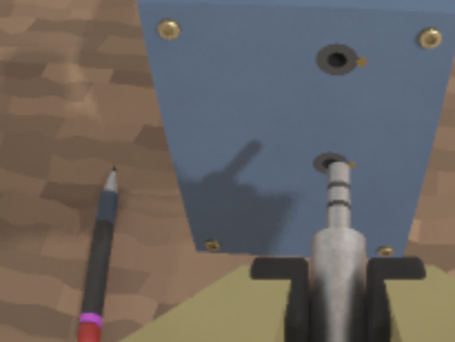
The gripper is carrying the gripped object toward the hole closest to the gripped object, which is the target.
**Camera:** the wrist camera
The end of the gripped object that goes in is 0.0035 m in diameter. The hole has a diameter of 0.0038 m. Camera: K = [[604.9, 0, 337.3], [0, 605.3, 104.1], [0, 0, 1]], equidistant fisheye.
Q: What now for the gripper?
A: It's lined up and straight, so guide it straight in.
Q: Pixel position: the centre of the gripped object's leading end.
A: (338, 166)
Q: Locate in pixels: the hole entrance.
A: (336, 60)
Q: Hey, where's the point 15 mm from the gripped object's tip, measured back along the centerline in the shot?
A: (338, 247)
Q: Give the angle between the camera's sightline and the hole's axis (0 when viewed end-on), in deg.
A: 41.7°
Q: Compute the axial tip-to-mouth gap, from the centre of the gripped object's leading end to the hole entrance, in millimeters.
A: 25.7 mm
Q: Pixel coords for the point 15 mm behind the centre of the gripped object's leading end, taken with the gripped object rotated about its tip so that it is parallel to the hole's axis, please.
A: (338, 247)
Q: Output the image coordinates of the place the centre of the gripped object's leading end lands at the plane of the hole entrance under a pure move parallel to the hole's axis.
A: (339, 58)
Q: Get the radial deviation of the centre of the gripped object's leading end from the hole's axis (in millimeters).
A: 0.5 mm
